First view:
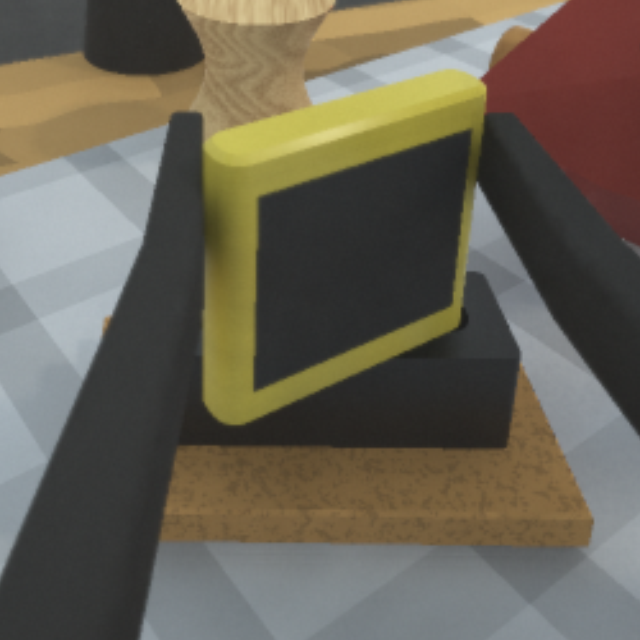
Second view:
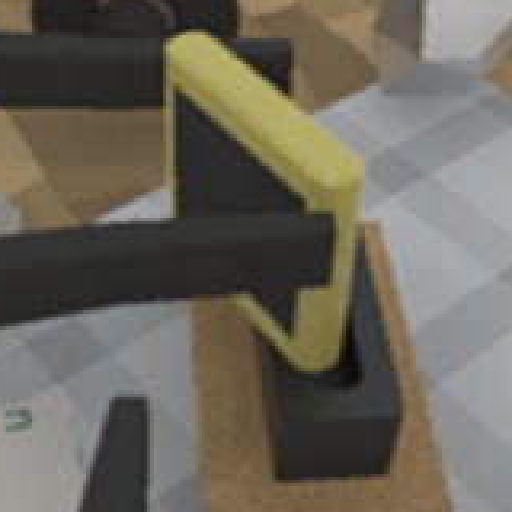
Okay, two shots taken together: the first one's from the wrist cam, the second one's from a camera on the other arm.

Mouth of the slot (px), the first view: (325, 311)
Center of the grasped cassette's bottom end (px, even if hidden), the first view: (338, 360)
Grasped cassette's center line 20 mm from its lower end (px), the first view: (346, 228)
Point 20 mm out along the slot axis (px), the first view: (332, 188)
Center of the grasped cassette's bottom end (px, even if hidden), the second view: (249, 290)
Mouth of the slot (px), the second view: (319, 292)
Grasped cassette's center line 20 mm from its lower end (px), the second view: (254, 192)
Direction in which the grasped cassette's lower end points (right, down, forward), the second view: [0.02, 0.72, 0.69]
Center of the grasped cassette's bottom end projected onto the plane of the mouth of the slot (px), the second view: (249, 296)
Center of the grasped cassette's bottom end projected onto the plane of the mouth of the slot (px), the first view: (337, 367)
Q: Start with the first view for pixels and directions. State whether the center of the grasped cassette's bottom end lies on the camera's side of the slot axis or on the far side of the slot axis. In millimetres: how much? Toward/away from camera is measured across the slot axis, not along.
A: 10.9 mm to the camera's side
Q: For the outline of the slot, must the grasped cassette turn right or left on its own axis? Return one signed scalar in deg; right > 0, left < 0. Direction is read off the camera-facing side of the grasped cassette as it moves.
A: -30
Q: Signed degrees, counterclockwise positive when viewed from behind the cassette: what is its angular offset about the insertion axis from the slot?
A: +30
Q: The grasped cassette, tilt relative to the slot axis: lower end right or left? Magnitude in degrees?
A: 0 deg
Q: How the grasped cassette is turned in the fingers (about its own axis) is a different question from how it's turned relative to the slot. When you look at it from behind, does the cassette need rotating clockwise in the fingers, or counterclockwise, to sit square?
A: clockwise
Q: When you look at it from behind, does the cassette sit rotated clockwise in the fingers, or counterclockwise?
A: counterclockwise
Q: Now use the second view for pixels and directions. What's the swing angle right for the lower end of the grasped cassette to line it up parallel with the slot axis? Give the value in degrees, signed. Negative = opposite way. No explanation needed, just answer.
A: 0
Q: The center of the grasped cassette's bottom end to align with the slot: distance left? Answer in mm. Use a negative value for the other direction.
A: -10.9
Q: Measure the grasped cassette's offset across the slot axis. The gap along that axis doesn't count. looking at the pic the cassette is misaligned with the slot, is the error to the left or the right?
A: to the left
